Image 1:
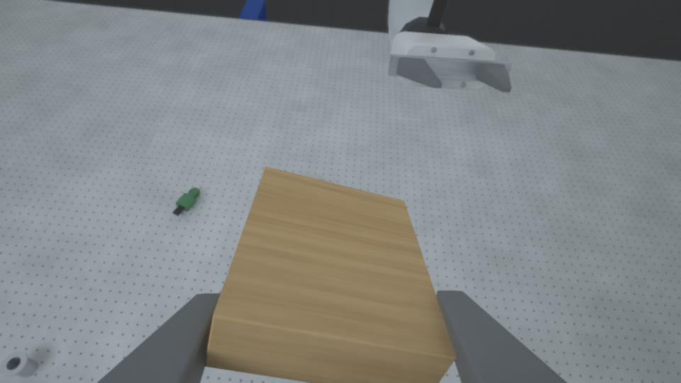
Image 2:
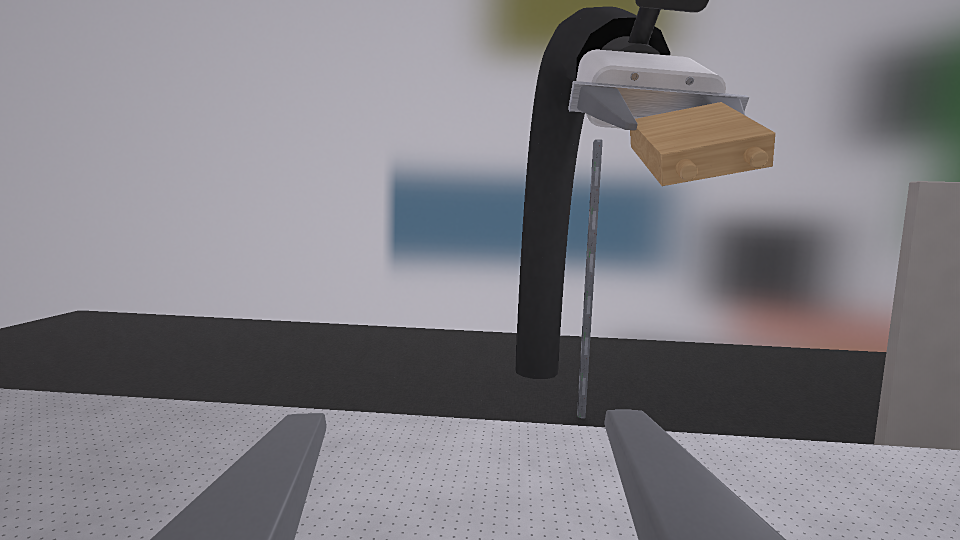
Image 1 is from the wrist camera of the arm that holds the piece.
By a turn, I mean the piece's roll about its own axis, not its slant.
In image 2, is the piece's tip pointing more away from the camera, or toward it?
Toward
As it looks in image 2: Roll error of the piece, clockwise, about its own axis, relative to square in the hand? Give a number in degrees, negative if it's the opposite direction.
-16
